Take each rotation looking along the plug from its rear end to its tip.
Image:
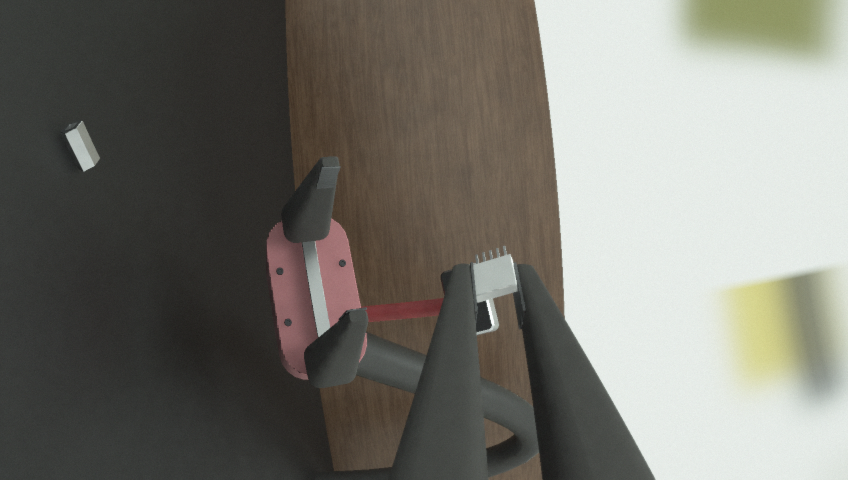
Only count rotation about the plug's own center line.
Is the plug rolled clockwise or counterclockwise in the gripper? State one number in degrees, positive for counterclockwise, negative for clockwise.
23
